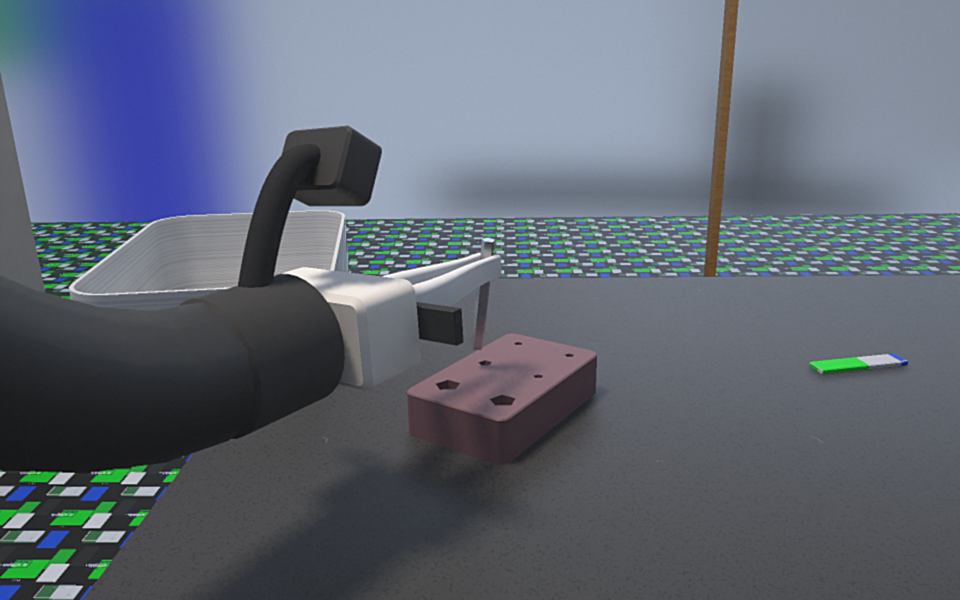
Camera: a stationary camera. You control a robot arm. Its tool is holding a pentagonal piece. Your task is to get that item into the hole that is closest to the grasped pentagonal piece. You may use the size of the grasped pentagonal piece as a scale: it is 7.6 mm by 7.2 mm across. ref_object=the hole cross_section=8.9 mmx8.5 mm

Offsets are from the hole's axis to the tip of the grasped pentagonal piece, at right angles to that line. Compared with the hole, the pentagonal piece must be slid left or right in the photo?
Right
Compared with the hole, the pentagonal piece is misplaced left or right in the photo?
Left
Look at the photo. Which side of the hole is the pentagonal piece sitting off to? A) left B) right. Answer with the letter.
A
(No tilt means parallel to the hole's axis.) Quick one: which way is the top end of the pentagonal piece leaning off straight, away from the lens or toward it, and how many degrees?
Toward the lens, 4°
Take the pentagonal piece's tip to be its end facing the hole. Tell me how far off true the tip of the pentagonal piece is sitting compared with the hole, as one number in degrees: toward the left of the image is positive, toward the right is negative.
6°
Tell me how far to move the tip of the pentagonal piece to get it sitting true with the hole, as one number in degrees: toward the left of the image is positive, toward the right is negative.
-6°
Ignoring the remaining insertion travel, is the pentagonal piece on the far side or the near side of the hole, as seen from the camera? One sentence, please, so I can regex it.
It is on the near side.
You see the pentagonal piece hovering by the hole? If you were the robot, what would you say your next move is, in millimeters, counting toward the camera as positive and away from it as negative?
-7.5 mm
